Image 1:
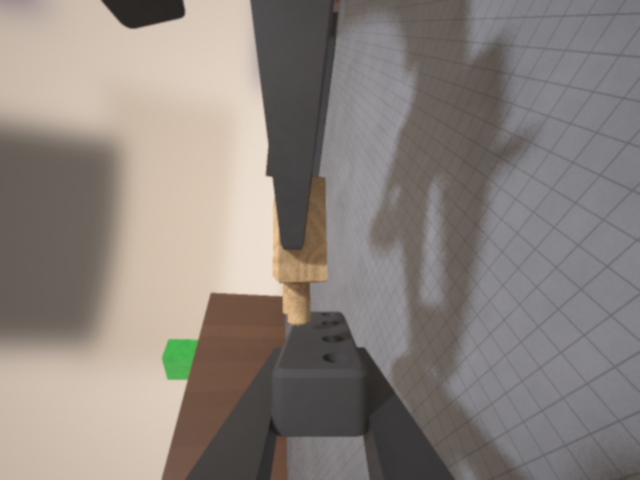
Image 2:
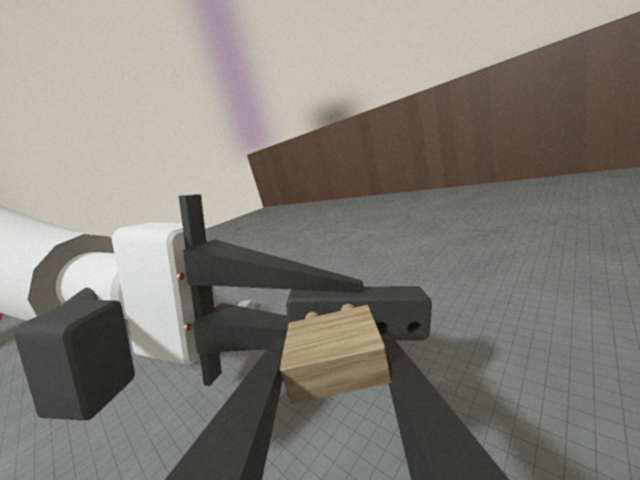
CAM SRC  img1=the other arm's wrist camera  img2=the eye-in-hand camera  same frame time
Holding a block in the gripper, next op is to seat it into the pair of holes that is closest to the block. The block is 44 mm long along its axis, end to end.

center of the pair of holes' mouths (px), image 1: [334, 347]
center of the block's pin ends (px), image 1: [295, 317]
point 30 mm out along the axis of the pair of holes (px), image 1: [333, 253]
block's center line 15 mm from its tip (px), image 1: [295, 273]
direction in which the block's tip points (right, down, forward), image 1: [0.01, 1.00, -0.09]
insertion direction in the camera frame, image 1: [0.00, 1.00, -0.06]
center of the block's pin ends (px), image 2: [330, 314]
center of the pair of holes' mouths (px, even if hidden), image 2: [321, 329]
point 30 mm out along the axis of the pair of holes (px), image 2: [319, 367]
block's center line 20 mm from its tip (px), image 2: [332, 336]
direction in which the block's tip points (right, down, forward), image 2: [-0.01, -0.20, 0.98]
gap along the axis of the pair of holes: 8.2 mm
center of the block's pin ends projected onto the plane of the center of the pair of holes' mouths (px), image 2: [330, 306]
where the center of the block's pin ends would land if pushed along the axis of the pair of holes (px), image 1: [295, 342]
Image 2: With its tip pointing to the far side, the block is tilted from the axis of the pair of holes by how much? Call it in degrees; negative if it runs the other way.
1
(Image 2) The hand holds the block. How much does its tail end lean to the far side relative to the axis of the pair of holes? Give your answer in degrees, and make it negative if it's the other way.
-1
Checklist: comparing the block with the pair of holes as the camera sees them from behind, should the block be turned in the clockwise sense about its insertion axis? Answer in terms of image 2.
Yes
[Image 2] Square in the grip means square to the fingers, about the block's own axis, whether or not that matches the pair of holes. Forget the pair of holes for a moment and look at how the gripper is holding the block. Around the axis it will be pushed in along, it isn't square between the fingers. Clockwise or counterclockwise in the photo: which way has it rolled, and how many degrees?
counterclockwise, 12 degrees
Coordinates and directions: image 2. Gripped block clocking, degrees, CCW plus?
+12°
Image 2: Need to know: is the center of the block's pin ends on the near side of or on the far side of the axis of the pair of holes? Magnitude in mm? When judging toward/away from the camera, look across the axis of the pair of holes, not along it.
near side, 13.0 mm
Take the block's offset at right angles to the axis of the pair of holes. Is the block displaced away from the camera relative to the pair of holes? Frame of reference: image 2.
No
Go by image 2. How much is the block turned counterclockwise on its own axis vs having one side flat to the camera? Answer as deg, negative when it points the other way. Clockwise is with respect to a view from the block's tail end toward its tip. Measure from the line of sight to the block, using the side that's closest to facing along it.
8
